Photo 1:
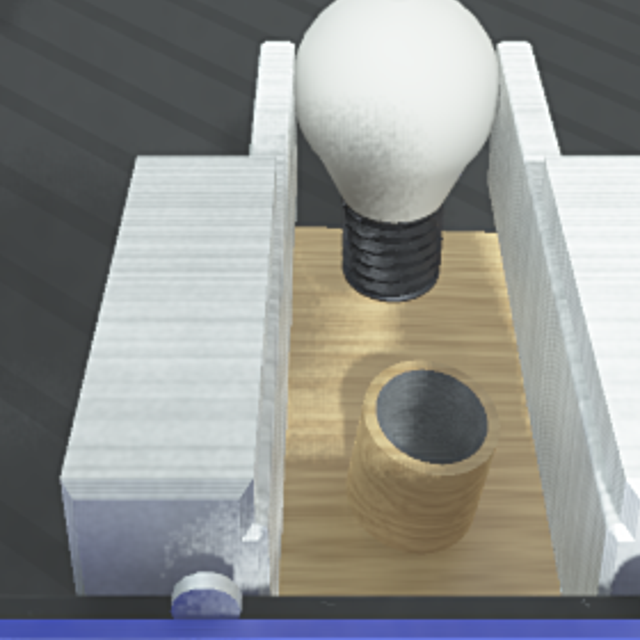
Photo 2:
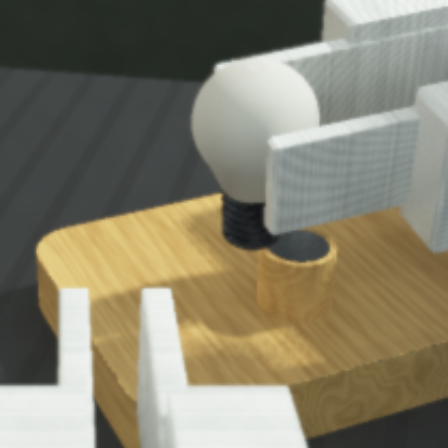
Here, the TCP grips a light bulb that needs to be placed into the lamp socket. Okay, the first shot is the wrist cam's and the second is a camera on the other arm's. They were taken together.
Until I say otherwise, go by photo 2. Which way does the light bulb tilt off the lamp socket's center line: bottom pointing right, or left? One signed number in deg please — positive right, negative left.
1

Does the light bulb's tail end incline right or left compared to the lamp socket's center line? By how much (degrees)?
Left, 1°

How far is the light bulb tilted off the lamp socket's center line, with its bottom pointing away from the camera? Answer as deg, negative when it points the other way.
9

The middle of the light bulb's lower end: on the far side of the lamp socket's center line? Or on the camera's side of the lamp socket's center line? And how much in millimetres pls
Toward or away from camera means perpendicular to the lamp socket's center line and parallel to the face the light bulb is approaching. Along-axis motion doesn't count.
Camera's side, 12.4 mm

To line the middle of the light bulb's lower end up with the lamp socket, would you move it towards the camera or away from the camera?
Away
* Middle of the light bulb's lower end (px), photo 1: (391, 270)
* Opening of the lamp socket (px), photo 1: (431, 415)
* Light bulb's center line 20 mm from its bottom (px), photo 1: (394, 151)
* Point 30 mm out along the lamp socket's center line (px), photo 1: (475, 250)
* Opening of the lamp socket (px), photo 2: (298, 245)
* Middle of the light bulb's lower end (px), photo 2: (251, 232)
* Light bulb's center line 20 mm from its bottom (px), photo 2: (253, 161)
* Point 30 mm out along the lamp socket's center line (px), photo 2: (307, 132)
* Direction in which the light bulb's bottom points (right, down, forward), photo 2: [0.08, 0.78, 0.62]
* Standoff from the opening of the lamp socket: 10.1 mm
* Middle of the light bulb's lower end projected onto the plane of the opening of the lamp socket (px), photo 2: (249, 270)
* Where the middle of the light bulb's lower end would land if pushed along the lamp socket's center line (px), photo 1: (379, 322)

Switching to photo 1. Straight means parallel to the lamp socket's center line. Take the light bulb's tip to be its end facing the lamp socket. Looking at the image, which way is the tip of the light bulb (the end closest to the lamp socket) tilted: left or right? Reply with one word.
right

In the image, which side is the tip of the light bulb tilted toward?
Right
